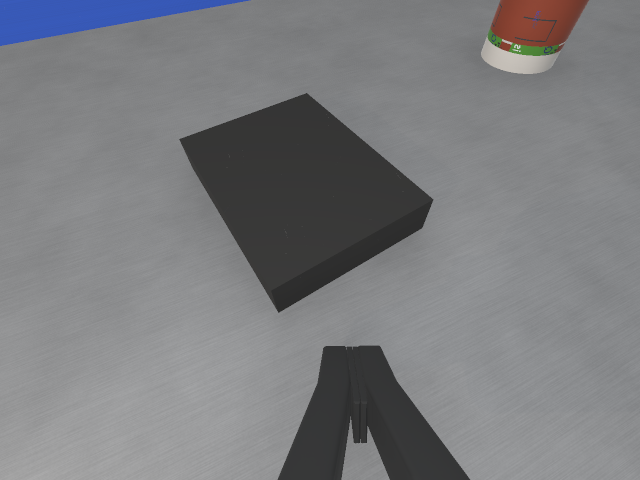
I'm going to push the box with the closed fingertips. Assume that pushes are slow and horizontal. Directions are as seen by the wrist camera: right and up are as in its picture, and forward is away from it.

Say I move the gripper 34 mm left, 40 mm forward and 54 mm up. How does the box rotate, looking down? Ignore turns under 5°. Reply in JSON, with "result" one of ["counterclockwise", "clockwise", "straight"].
{"result": "clockwise"}

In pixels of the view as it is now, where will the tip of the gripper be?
(282, 234)

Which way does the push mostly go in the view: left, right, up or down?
up

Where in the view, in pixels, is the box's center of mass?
(295, 181)
